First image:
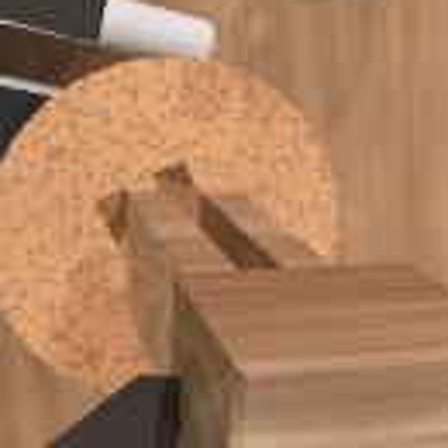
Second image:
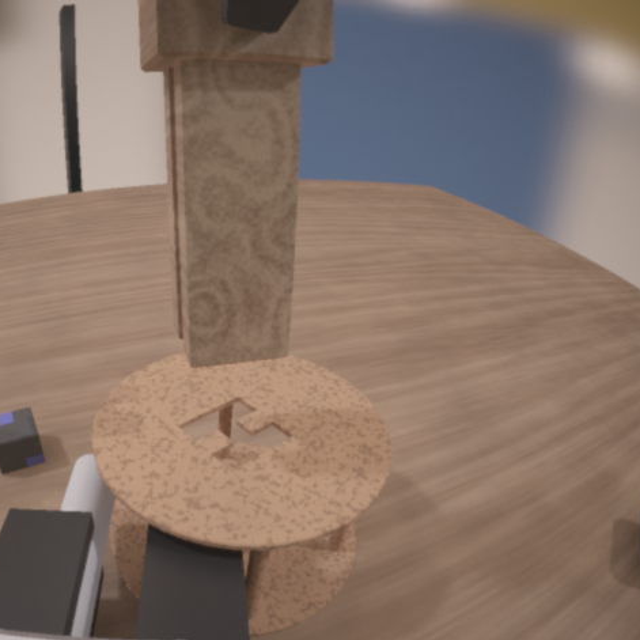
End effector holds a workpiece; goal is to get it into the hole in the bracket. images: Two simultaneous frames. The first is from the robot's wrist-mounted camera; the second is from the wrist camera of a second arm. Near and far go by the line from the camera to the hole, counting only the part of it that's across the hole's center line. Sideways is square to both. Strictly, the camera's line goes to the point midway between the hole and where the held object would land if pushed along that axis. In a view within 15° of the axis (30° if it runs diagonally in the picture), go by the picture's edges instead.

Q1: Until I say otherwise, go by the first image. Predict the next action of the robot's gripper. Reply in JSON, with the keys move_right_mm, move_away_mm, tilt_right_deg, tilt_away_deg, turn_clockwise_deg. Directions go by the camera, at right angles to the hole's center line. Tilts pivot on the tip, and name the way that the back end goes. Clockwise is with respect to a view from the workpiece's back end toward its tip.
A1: {"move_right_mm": -2.0, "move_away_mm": 2.9, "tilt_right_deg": -4, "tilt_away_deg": 0, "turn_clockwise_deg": -27}
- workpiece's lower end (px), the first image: [180, 244]
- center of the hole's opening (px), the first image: [159, 222]
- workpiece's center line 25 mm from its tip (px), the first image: [210, 283]
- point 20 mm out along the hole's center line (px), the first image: [171, 248]
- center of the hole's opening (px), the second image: [235, 430]
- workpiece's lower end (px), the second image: [227, 342]
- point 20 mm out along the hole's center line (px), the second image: [239, 370]
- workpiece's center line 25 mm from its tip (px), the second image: [227, 243]
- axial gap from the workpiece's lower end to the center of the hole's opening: 28.2 mm
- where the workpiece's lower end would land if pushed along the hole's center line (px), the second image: [222, 431]
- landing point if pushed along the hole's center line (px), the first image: [162, 208]
